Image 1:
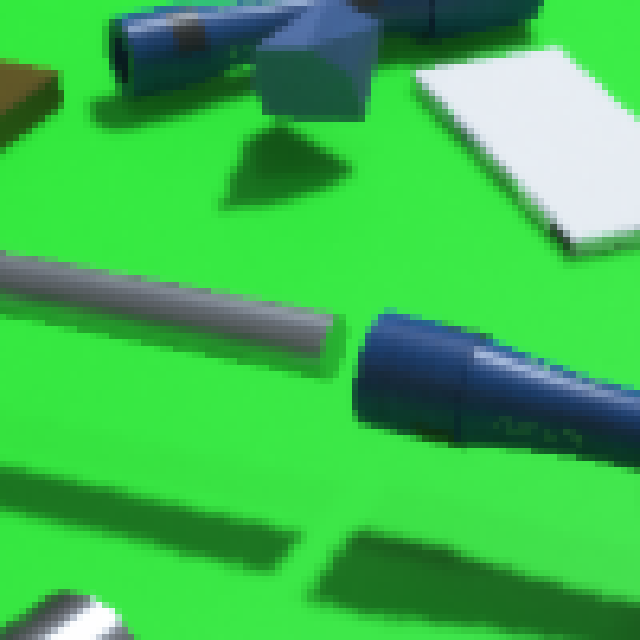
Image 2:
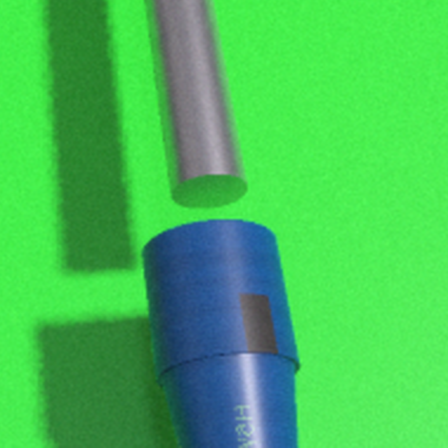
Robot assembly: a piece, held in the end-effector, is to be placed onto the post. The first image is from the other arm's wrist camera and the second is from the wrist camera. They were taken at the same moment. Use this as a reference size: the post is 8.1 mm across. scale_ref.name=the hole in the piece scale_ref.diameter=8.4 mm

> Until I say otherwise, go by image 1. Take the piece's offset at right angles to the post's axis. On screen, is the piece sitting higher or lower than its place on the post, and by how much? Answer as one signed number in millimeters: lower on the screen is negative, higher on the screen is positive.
-1.4 mm
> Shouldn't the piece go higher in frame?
Yes
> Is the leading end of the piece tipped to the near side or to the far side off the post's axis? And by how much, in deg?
1° to the near side
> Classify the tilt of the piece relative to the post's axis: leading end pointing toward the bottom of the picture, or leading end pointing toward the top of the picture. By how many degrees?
2° up
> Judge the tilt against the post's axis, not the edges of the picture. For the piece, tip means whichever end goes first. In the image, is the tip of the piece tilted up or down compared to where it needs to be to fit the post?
up
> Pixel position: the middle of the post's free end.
[334, 348]
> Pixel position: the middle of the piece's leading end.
[372, 367]
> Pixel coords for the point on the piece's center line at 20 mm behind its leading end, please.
[535, 406]
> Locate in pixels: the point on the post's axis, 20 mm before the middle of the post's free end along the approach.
[496, 379]
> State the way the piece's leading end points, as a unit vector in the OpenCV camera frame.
[-0.90, -0.23, 0.38]
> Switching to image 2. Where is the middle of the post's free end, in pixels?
[209, 192]
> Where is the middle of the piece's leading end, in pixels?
[208, 244]
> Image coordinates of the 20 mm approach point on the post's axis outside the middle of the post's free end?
[241, 392]
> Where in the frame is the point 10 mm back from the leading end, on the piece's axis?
[223, 345]
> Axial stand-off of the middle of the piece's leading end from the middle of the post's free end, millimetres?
5.2 mm
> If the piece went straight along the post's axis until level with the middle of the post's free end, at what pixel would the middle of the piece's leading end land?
[201, 197]
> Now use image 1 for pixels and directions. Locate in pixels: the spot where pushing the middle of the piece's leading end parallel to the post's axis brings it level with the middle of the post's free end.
[332, 359]
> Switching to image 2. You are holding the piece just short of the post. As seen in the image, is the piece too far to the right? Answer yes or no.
No
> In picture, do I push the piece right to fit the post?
Yes
